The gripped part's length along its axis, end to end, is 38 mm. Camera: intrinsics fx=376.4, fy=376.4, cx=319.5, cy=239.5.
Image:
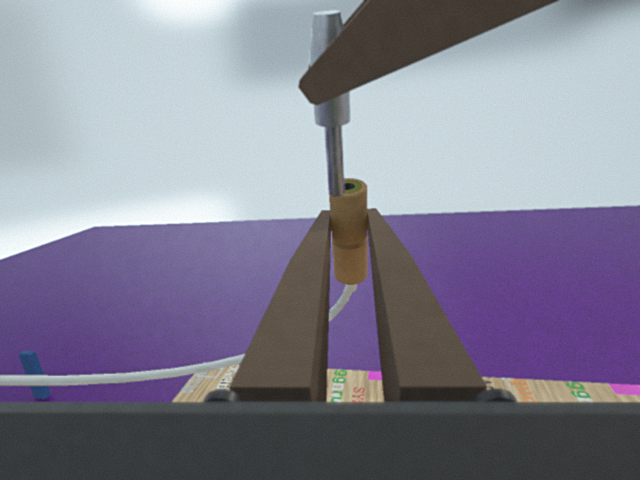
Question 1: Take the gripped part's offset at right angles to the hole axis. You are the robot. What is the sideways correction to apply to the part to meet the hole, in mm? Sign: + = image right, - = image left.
+3.2 mm
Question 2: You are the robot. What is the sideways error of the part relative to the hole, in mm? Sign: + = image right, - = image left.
-3.2 mm
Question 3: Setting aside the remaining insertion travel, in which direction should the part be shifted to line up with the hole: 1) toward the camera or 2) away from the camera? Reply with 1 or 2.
2
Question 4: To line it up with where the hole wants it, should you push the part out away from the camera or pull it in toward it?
Push out
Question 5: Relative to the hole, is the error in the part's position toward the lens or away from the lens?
Toward the lens
